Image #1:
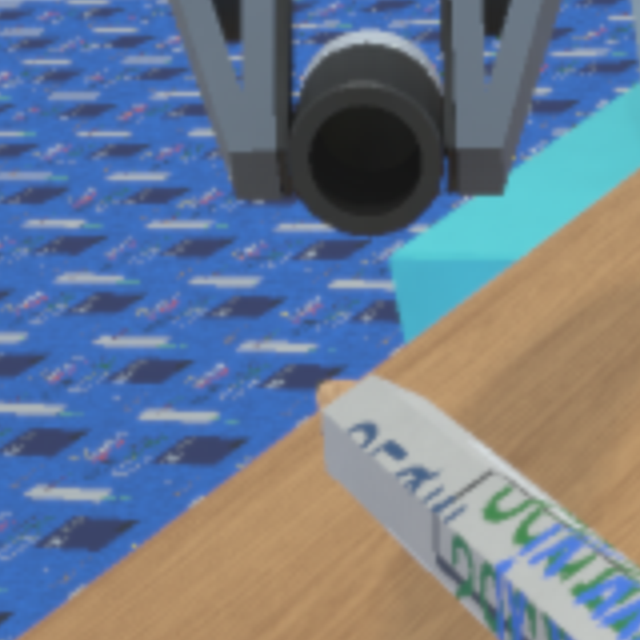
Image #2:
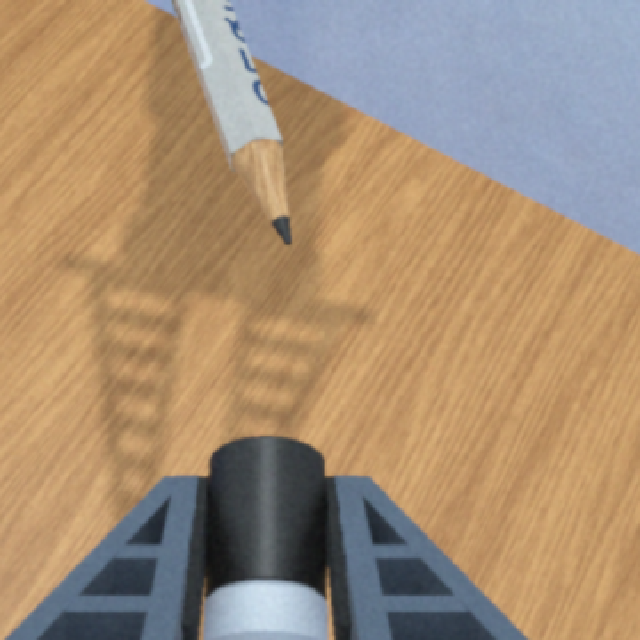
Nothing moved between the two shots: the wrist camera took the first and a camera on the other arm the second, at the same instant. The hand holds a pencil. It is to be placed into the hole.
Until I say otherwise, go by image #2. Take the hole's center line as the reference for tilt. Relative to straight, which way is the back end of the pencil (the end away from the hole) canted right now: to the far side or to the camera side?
Camera side

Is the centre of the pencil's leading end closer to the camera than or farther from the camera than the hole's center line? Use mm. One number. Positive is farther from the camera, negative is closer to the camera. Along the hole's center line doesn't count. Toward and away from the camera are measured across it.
10

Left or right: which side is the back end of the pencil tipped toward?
Left

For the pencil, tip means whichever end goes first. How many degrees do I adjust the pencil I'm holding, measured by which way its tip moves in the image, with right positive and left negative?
-17°

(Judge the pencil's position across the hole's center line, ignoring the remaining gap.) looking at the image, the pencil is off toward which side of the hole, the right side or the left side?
the right side

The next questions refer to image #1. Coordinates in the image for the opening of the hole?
(365, 161)

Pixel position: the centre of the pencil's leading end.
(320, 385)

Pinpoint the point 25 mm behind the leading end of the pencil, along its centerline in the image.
(396, 452)

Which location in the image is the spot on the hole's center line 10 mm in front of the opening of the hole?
(363, 184)

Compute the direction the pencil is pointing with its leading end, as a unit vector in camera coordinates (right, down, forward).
[-0.40, -0.32, 0.86]

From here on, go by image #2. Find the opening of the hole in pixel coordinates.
(266, 460)

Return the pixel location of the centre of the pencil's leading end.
(288, 243)

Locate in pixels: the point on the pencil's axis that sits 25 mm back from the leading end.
(246, 127)

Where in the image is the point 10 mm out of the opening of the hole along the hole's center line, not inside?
(267, 400)

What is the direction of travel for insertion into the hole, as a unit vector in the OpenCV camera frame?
[-0.01, 0.91, -0.42]

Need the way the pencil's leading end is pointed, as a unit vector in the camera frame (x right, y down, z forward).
[0.30, 0.90, -0.33]

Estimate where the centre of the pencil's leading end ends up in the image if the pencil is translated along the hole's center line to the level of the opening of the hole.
(289, 489)

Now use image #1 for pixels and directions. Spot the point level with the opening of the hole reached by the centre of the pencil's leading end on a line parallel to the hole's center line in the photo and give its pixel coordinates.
(339, 251)

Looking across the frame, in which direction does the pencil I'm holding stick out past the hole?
To the left.

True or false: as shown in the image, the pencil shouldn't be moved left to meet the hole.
True

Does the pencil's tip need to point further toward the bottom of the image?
No
